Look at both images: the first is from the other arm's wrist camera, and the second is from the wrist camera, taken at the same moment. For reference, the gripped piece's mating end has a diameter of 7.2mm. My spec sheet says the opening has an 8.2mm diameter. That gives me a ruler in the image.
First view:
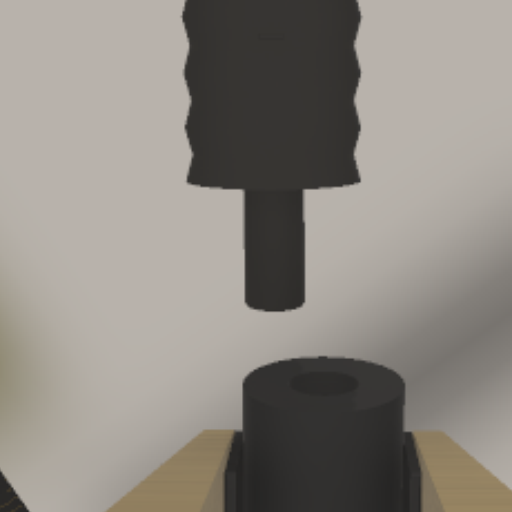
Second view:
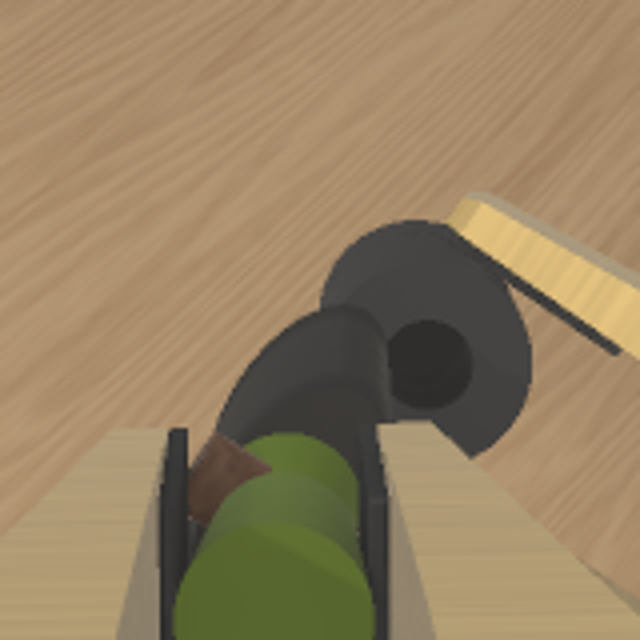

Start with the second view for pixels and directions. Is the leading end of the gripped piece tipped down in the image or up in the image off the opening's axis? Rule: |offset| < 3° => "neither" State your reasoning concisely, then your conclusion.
Leading end at (302, 378)
50 mm back along its center line: (284, 529)
If it were straight, that would be at (304, 533)
The difference has a component of 4.2 px up in the image
At about 14.4 px/mm, that's 4.2 / 14.4 = 0.3 mm
Its back end leans asin(0.3 / 50) = 0° that way
Answer: neither
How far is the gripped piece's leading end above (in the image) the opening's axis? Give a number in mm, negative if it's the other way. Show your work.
Leading end at (302, 378), opening at (427, 365)
Gap along the axis ≈ 6.7 mm
Pushed straight in, it lands at (301, 362)
Its miss has a component of 3.7 px up in the image
Scale that way ≈ 11.05 px/mm
Offset = 3.7 / 11.05 = 0.3 mm
Answer: 0.3
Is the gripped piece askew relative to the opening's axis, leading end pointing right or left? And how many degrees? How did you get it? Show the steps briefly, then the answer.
Leading end at (302, 378)
50 mm back along its center line: (284, 529)
If it were straight, that would be at (304, 533)
The difference has a component of 19.6 px left
At about 14.83 px/mm, that's 19.6 / 14.83 = 1.3 mm
Its back end leans asin(1.3 / 50) = 1° that way, so its leading end points right
Answer: 1° right
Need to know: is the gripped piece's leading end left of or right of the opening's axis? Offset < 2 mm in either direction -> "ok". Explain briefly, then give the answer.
Leading end at (302, 378), opening at (427, 365)
Gap along the axis ≈ 6.7 mm
Pushed straight in, it lands at (301, 362)
Its miss has a component of 125.6 px left
Scale that way ≈ 11.26 px/mm
Offset = 125.6 / 11.26 = 11.2 mm
Answer: Left
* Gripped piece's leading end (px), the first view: (275, 303)
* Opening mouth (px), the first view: (323, 383)
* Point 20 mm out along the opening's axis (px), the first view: (325, 215)
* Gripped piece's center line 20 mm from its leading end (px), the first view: (273, 139)
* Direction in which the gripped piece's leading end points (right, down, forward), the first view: [0.00, 0.97, 0.26]
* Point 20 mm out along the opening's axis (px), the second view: (439, 415)
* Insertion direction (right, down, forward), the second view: [-0.04, -0.14, 0.99]
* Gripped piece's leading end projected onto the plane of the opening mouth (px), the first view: (275, 356)
